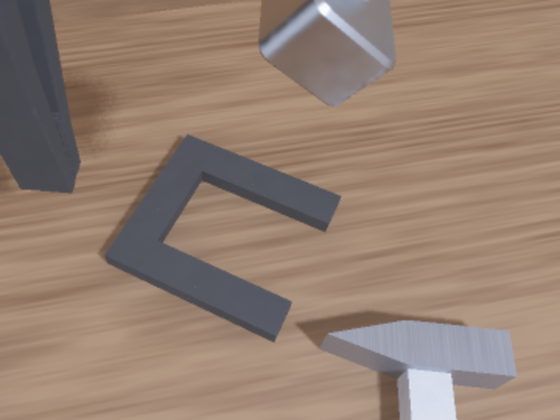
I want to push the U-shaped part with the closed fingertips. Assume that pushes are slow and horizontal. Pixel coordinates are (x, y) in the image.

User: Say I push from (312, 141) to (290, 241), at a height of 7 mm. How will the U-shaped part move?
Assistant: It slides, and turns clockwise by about 30° (seen from above).
